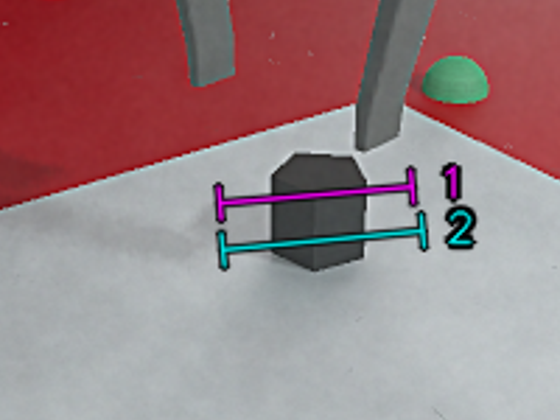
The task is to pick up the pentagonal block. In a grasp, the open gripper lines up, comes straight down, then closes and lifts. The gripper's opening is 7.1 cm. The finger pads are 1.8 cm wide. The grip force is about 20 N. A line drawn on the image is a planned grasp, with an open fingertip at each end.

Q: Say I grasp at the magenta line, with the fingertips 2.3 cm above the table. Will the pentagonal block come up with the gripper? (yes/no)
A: yes
